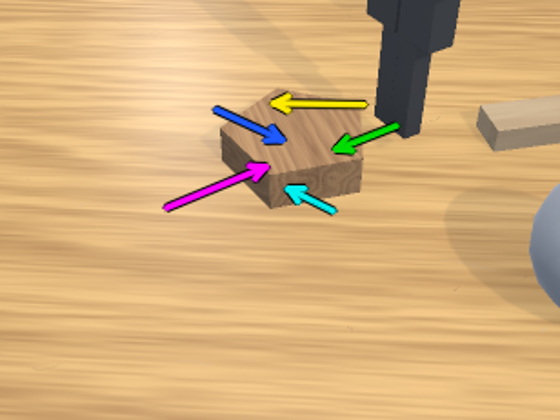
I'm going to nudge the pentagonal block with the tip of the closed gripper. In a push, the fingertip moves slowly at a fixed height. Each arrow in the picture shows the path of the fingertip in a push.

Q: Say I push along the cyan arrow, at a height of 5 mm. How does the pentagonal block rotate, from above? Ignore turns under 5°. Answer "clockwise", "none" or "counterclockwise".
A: clockwise
